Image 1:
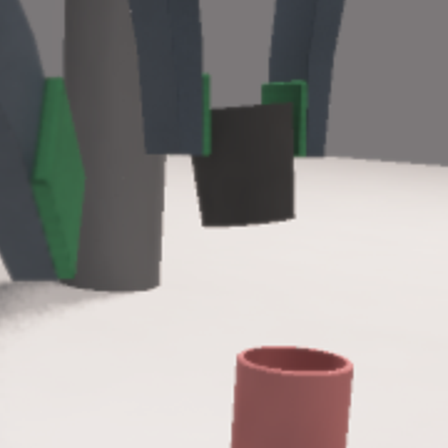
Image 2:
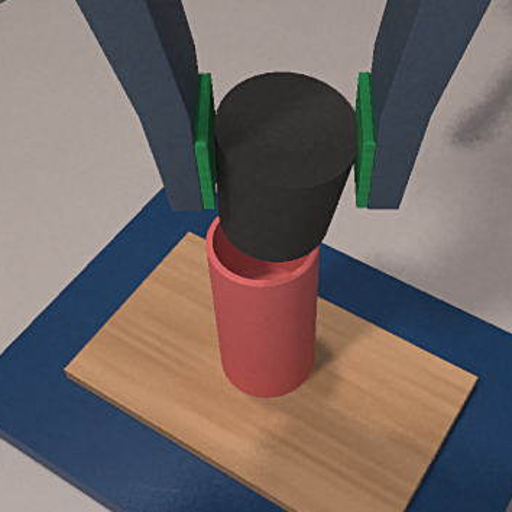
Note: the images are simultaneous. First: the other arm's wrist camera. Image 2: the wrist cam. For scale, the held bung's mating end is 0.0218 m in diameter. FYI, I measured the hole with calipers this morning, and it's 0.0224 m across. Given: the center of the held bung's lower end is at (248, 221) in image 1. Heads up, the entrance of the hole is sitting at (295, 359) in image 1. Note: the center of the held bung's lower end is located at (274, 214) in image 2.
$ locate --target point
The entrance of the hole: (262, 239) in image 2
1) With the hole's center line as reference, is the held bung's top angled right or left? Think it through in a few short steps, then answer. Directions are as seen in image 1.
Leading end at (248, 221)
20 mm back along its center line: (240, 127)
If it were straight, that would be at (255, 127)
The difference has a component of 15.2 px left
At about 4.7 px/mm, that's 15.2 / 4.7 = 3.2 mm
Its top leans asin(3.2 / 20) = 9° that way, so its leading end points right
=> Left

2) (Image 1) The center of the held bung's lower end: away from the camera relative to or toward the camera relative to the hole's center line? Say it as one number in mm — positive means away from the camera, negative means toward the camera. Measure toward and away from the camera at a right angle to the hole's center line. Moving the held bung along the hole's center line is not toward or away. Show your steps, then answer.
Image 1: leading end at (248, 221), hole at (295, 359)
Image 2: leading end at (274, 214), hole at (262, 239)
Let g be the gap along the axis, d the offset away from image 1's camera, and s the offset to the right in image 1
s ≈ -12.1 mm
In image 1 it looks 28.9 mm out along the axis: 0.97 g + 0.23 d + 0.01 s = 28.9
In image 2 it looks 4.5 mm out along the axis: 0.64 g - 0.6 d + 0.49 s = 4.5
Solving: g = 27.2 mm, d = 11.6 mm
=> 11.6

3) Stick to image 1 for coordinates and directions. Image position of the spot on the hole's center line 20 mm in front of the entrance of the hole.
(302, 266)

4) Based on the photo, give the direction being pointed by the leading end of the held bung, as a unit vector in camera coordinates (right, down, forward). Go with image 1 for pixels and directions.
[0.09, 0.97, 0.23]

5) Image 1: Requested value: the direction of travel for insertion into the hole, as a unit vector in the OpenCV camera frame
[-0.08, 0.96, 0.26]

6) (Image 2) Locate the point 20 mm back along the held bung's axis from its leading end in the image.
(285, 144)

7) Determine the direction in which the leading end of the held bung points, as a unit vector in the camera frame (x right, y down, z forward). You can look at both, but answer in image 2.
[-0.11, 0.47, 0.87]

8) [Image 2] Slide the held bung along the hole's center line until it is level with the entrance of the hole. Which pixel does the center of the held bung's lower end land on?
(276, 299)

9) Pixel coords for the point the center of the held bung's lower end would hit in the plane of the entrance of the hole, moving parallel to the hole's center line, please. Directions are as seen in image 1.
(240, 343)

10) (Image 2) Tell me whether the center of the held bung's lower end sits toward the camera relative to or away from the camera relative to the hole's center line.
Toward

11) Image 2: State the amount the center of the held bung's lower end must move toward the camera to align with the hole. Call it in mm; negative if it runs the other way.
-16.4
